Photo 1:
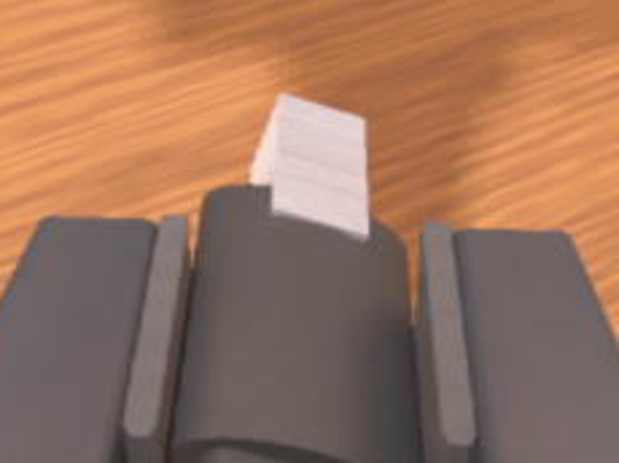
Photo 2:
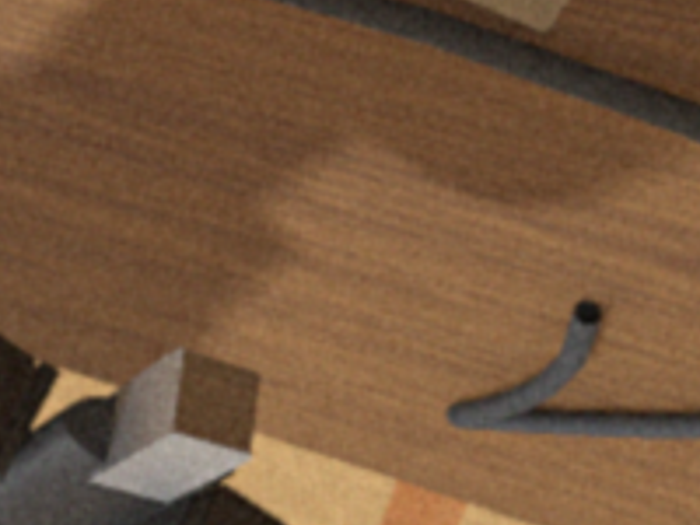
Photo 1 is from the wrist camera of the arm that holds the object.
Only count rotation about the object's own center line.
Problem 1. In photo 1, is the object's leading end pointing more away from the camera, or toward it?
Away
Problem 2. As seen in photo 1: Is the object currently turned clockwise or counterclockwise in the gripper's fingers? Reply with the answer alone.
Clockwise
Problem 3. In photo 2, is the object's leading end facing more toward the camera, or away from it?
Toward
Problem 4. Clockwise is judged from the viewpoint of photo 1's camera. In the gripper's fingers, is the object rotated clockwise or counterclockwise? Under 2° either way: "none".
Clockwise
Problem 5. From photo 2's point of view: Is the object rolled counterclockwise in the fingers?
Yes
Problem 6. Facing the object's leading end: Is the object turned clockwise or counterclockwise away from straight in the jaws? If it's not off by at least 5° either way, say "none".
Counterclockwise
